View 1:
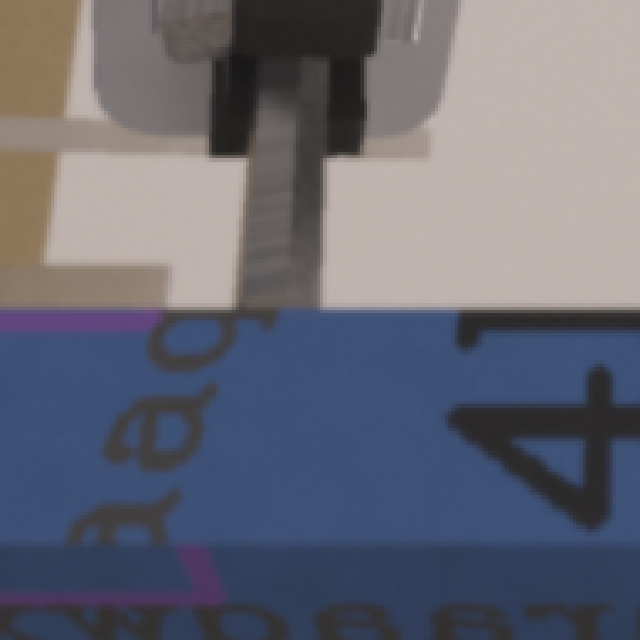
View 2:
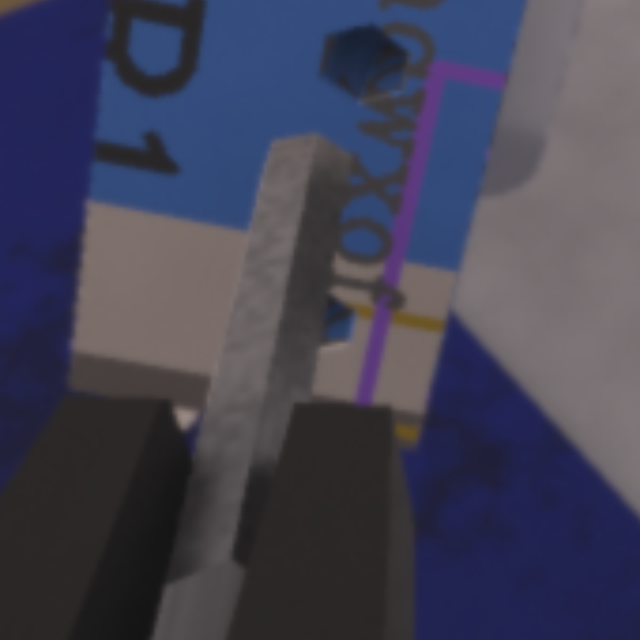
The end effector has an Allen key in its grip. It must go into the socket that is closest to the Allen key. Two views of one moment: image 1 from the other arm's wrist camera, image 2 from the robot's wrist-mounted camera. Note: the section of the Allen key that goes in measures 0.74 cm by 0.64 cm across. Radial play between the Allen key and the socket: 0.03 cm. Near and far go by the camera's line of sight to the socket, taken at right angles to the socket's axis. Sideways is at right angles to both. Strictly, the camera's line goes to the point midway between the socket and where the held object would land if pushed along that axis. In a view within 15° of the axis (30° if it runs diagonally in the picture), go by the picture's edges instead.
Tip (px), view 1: (276, 320)
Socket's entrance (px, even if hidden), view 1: (281, 416)
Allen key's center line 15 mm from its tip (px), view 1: (285, 175)
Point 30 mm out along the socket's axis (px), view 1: (361, 132)
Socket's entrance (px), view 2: (364, 64)
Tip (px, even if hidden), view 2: (308, 159)
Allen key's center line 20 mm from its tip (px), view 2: (262, 381)
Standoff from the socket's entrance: 10.0 mm
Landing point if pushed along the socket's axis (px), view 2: (336, 91)
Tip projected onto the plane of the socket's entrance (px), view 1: (241, 431)
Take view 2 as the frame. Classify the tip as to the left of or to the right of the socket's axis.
Left
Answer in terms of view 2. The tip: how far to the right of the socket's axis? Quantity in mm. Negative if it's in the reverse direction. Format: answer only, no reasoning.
-1.4
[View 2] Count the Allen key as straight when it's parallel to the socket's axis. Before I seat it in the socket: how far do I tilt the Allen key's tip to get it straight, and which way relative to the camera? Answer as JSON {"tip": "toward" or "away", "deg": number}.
{"tip": "away", "deg": 9}
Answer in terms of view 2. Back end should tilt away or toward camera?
toward
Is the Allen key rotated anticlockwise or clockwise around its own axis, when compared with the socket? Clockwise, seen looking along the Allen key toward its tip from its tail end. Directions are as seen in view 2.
Clockwise
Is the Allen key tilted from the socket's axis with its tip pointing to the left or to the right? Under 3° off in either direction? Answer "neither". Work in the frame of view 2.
Left
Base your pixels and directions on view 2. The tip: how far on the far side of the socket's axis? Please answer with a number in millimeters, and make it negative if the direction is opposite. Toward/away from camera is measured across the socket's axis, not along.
3.6
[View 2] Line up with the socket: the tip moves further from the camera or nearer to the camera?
Nearer
